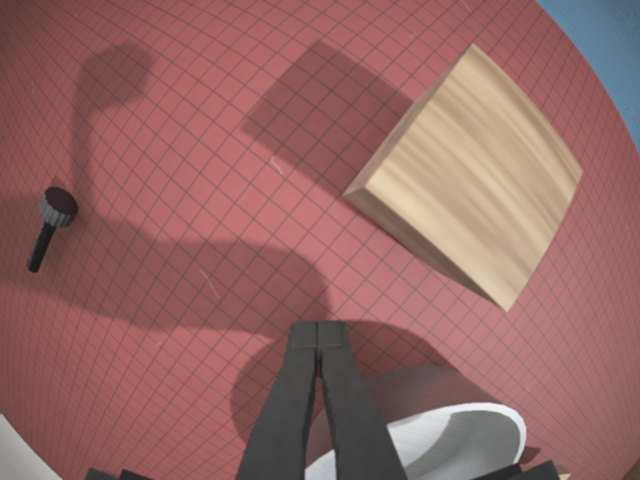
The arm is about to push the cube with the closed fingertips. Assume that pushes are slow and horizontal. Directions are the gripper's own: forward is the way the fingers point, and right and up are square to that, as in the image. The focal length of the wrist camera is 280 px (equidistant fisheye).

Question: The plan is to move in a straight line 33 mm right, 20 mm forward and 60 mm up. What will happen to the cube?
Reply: It slides, and turns clockwise by about 20° (seen from above).

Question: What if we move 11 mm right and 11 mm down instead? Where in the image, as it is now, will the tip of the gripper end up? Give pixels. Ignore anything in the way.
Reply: (342, 353)
